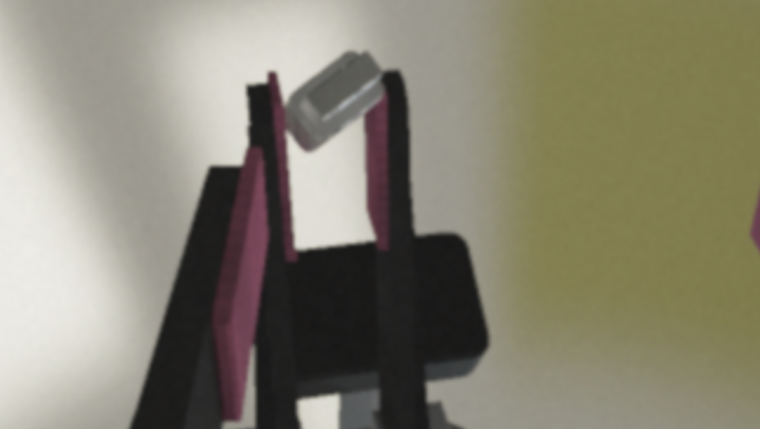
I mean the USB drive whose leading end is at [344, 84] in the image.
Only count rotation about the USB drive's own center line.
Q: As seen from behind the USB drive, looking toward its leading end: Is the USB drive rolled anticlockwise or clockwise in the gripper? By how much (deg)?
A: 31° clockwise

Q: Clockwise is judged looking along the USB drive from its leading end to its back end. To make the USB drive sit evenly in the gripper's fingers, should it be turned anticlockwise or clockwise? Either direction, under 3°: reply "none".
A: clockwise

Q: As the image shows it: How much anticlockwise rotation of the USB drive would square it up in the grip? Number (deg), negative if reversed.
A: -31
